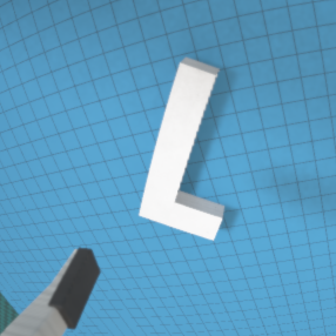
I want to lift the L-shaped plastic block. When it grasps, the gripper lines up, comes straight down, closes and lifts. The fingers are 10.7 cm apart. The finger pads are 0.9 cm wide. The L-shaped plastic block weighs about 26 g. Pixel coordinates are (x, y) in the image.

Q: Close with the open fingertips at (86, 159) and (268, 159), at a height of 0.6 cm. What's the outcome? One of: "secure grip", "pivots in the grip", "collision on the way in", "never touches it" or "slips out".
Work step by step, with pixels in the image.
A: Way in: clear.
The fingers overlap it by 0.6 cm from their tips.
Width at the pads: 2.3 cm
Once gripped, the pads press on it about 5° from head-on.
Weight: about 26 g
Center of mass: (179, 165), 0.6 cm horizontally from the middle of where it's gripped
The pads can hold that.
Answer: secure grip
